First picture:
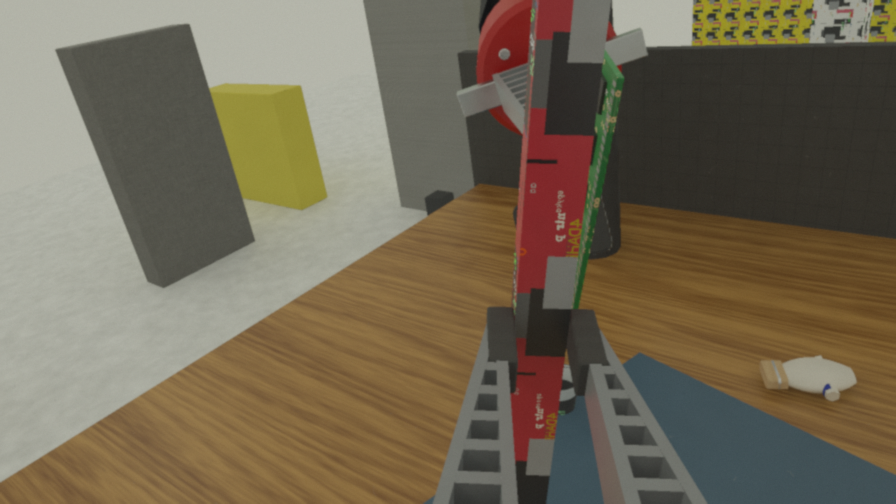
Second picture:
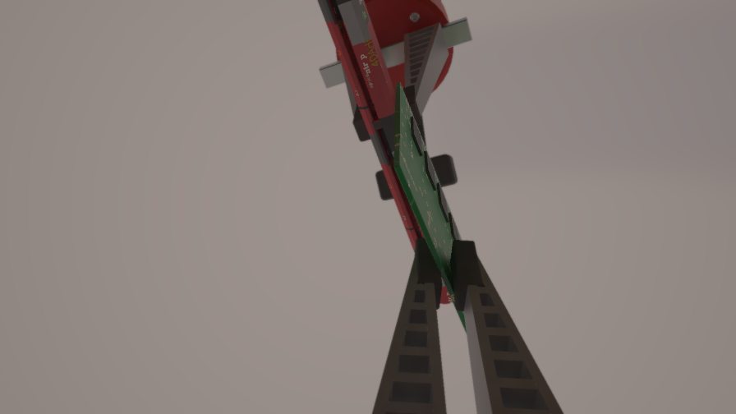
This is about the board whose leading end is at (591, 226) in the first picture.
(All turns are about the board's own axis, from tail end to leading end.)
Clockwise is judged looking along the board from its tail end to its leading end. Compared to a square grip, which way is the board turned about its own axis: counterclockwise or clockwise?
counterclockwise
